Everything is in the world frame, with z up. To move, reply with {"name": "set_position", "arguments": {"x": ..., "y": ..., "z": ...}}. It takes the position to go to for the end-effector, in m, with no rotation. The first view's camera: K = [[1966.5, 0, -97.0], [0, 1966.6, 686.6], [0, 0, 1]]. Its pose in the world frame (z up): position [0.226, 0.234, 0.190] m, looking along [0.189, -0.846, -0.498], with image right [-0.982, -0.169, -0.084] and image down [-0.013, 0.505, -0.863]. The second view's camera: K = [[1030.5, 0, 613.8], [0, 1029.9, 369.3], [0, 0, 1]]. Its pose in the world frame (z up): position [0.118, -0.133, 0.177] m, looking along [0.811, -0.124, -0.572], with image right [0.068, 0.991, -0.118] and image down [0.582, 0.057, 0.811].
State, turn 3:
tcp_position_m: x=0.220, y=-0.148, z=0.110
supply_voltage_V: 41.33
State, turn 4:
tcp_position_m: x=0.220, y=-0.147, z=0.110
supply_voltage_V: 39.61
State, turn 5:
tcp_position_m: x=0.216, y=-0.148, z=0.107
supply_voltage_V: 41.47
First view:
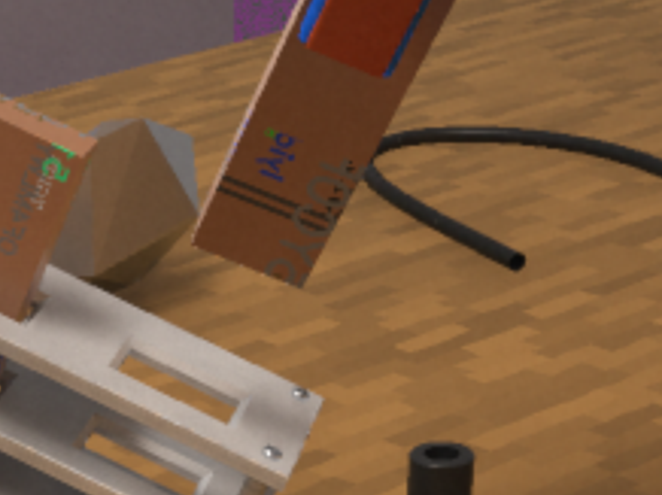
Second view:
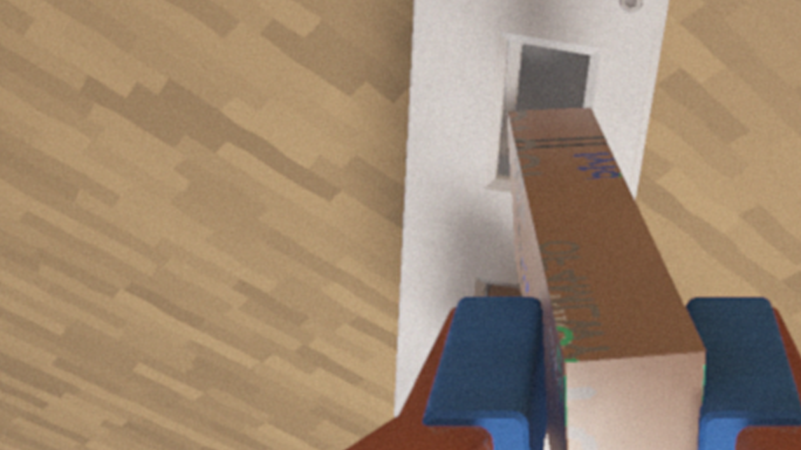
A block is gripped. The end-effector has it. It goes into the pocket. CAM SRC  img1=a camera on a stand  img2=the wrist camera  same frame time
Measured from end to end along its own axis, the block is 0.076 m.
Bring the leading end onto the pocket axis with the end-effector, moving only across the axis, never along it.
{"name": "set_position", "arguments": {"x": 0.216, "y": -0.154, "z": 0.108}}
